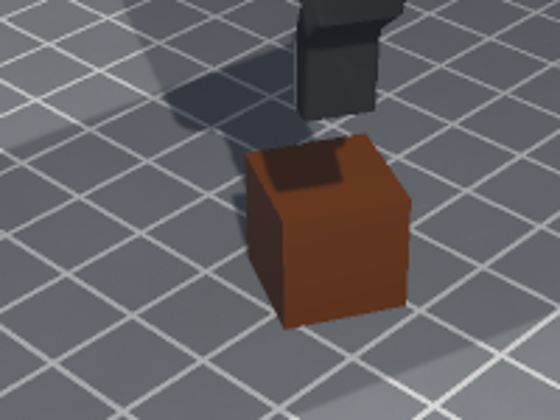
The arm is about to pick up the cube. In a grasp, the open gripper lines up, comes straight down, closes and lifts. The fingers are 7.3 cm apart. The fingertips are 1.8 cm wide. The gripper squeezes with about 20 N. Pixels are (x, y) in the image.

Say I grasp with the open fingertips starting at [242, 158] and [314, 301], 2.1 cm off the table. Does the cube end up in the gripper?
Yes
